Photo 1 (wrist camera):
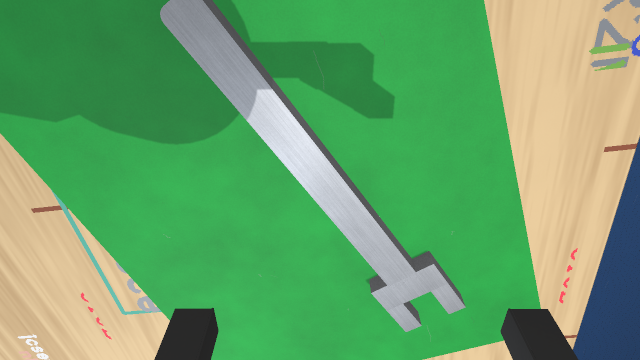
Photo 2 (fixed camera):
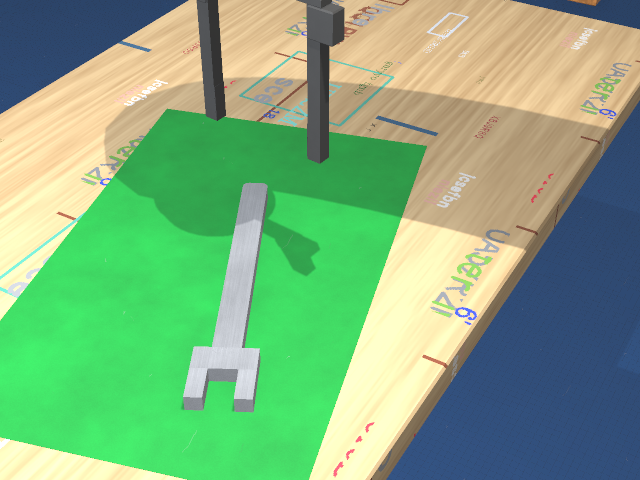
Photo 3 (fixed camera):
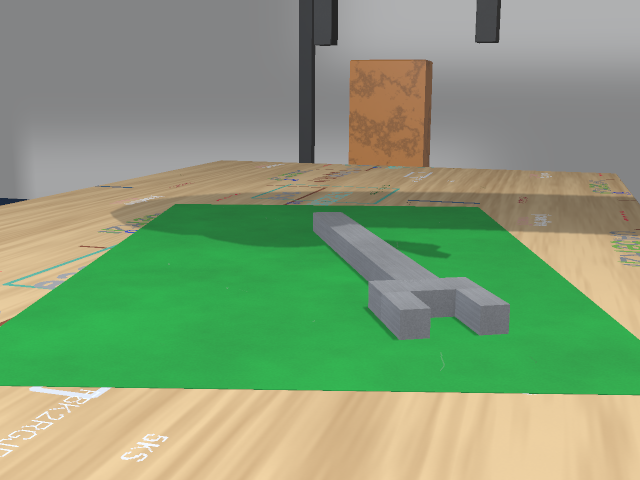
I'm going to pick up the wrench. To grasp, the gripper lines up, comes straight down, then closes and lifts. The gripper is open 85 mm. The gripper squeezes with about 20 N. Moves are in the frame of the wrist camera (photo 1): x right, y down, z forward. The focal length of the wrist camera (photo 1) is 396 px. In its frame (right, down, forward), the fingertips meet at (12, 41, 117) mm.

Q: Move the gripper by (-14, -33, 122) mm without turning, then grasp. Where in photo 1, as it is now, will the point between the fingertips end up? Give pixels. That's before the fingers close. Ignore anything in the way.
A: (315, 194)

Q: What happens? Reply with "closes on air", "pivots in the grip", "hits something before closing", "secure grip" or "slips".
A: pivots in the grip

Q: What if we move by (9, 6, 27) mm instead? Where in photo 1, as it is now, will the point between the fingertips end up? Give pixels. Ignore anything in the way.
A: (377, 310)

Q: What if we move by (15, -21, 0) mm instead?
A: (411, 247)

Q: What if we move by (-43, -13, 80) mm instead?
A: (257, 237)
